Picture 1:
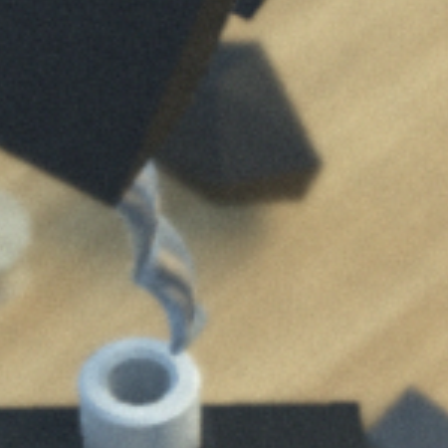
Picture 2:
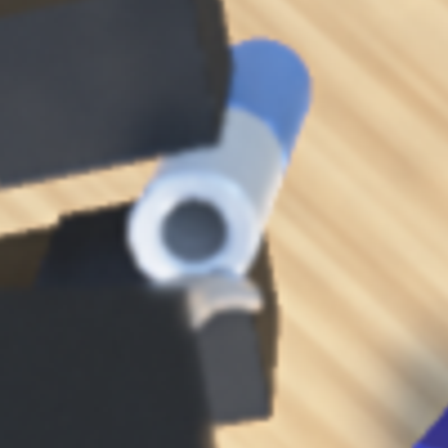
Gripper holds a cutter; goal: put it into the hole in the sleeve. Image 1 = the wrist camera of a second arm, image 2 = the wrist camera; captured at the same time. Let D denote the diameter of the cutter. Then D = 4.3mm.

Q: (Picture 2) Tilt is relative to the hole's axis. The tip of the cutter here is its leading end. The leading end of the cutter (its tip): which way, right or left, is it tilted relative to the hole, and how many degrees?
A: Right, 21°

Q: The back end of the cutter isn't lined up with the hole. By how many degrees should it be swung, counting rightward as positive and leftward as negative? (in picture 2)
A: +21°

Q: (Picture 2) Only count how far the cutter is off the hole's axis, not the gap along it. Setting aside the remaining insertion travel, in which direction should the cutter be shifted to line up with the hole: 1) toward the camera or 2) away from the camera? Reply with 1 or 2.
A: 1

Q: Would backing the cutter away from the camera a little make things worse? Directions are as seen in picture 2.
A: Yes
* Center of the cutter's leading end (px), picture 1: (188, 331)
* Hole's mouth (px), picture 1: (138, 376)
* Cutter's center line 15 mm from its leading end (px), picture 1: (135, 211)
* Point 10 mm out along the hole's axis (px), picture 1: (134, 267)
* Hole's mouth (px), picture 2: (192, 234)
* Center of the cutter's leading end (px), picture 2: (235, 287)
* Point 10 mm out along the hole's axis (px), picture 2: (168, 286)
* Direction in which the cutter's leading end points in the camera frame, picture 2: [0.60, -0.27, 0.75]
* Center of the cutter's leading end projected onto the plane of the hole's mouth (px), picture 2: (239, 277)
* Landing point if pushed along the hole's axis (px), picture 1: (187, 349)
